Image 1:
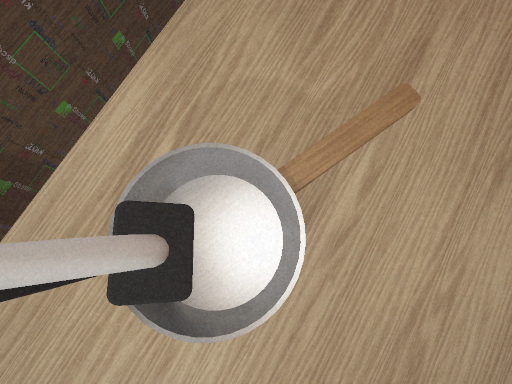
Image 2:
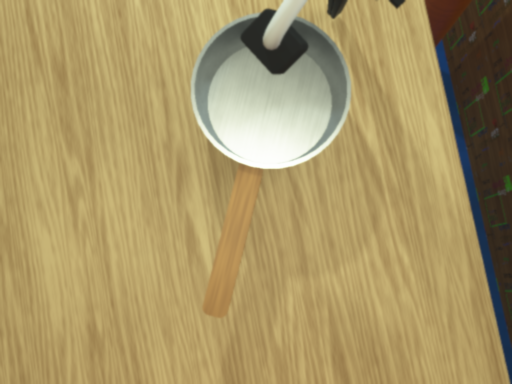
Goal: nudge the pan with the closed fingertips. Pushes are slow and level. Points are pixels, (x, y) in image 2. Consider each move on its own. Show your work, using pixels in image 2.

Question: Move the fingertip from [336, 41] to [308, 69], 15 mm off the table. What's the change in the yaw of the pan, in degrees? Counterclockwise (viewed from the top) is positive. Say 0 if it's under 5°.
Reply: Center of mass: [267, 108]
Looking along the push, its line passes 2 mm left of the center of mass.
That leaves almost no lever to turn it.
Answer: 0

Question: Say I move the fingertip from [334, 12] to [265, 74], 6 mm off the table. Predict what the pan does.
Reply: Center of mass: [267, 108]
Looking along the push, its line passes 28 mm right of the center of mass.
Pushing on the right turns it counterclockwise.
Answer: It slides, and turns counterclockwise by about 15° (seen from above).
